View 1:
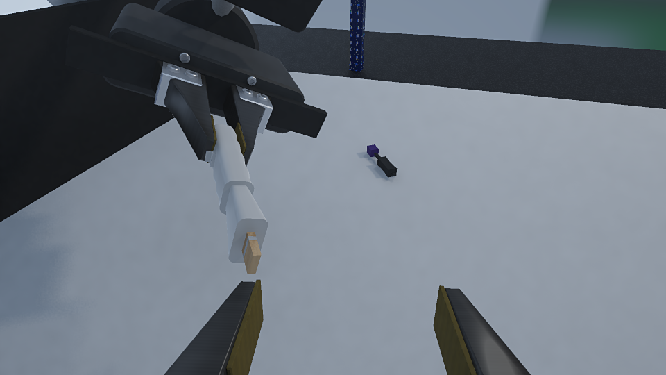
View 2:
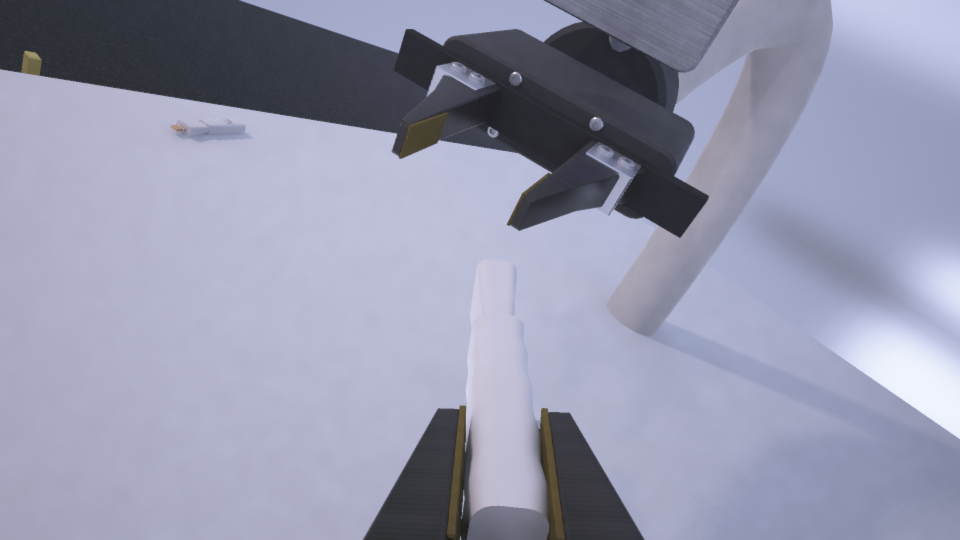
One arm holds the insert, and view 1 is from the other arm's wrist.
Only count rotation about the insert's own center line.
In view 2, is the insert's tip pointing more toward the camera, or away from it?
Away
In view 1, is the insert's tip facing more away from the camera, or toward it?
Toward
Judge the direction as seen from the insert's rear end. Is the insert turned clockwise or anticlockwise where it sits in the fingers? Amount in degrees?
Clockwise, 7 degrees
